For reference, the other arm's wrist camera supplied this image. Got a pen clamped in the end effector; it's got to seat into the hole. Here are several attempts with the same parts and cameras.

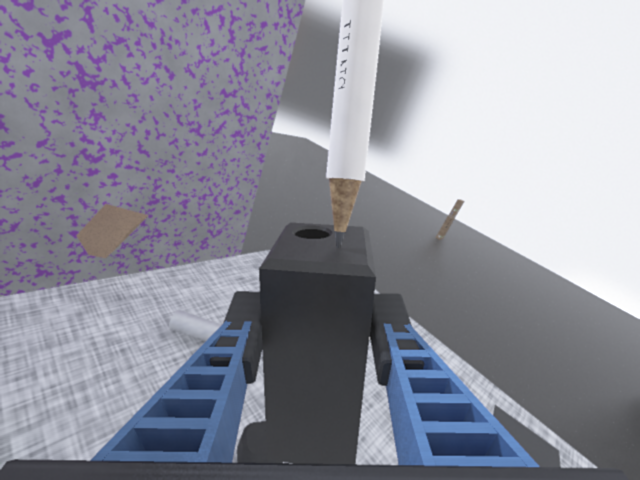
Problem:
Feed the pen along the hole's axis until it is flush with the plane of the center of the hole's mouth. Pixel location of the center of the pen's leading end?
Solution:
(338, 248)

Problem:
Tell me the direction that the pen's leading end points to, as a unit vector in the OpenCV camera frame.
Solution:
[-0.09, 0.99, 0.13]

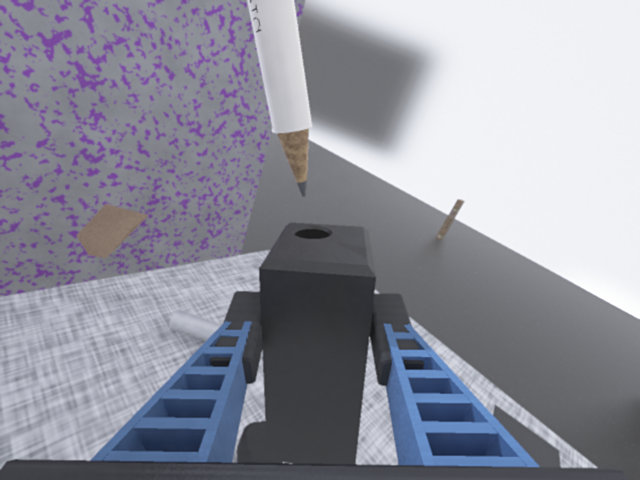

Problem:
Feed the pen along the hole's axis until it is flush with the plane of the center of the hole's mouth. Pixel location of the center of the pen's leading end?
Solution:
(303, 235)

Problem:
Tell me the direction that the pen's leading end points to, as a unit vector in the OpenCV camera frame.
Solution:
[0.14, 0.89, 0.44]

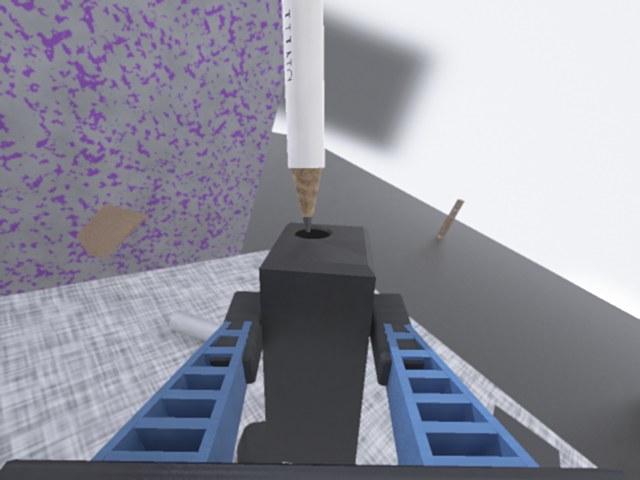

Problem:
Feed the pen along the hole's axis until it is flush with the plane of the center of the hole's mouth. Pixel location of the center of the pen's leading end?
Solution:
(307, 237)

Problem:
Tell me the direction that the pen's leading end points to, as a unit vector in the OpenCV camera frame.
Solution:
[0.01, 0.97, 0.24]

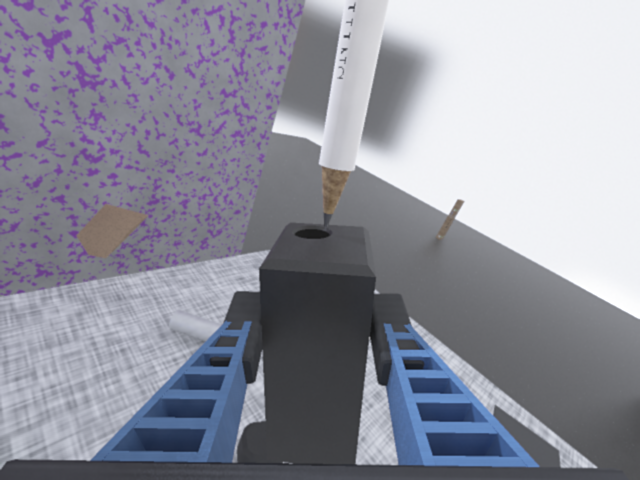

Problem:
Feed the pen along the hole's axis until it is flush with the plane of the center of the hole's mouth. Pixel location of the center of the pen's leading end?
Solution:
(325, 233)

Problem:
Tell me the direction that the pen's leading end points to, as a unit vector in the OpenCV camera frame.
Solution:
[-0.16, 0.91, 0.39]

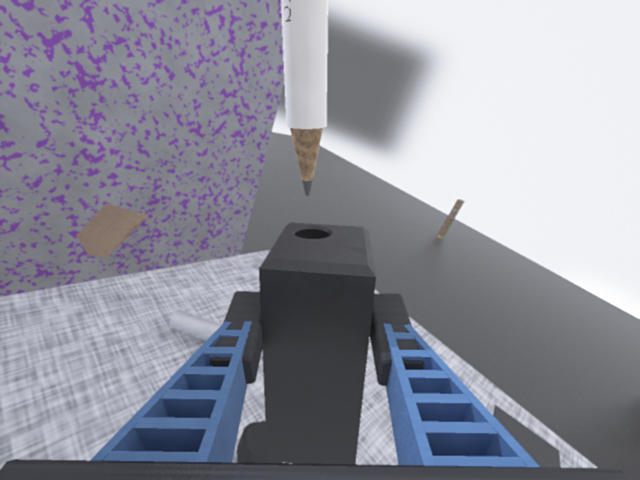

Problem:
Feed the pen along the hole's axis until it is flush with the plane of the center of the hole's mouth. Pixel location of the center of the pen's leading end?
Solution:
(306, 237)

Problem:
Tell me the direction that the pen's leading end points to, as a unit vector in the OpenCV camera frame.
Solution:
[0.00, 0.89, 0.45]

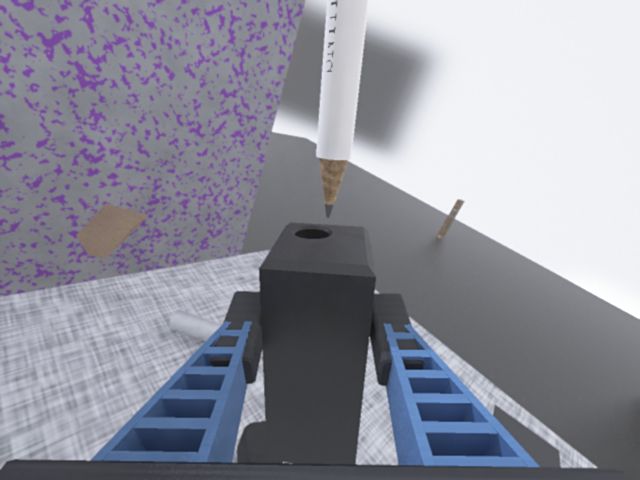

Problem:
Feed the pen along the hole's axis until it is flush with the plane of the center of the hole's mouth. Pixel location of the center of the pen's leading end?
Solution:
(327, 230)

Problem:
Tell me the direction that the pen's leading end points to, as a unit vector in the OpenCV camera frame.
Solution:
[-0.08, 0.93, 0.37]

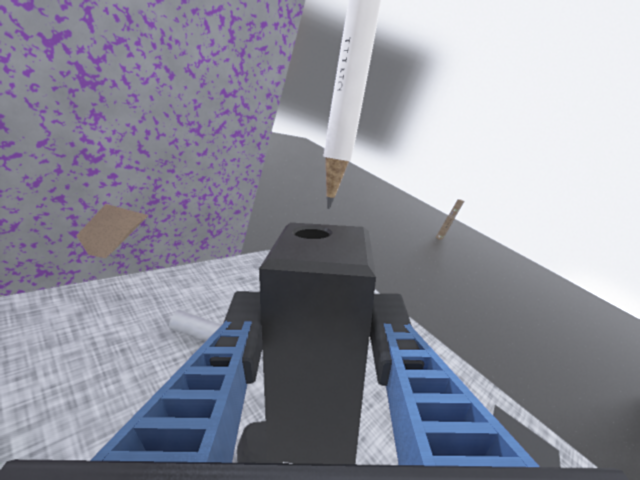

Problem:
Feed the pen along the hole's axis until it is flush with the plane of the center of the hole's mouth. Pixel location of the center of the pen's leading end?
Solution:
(328, 213)

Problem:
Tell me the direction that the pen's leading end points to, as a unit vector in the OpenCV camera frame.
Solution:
[-0.16, 0.95, 0.27]

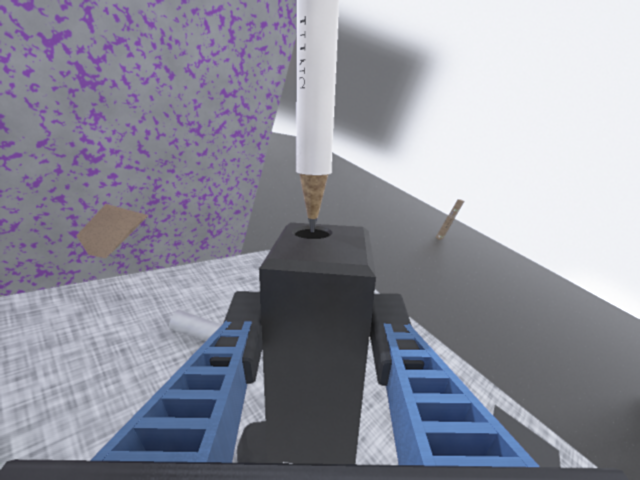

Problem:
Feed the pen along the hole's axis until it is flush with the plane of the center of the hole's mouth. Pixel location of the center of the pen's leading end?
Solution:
(312, 231)

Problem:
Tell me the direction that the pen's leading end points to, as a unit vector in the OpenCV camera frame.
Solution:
[-0.03, 0.93, 0.36]
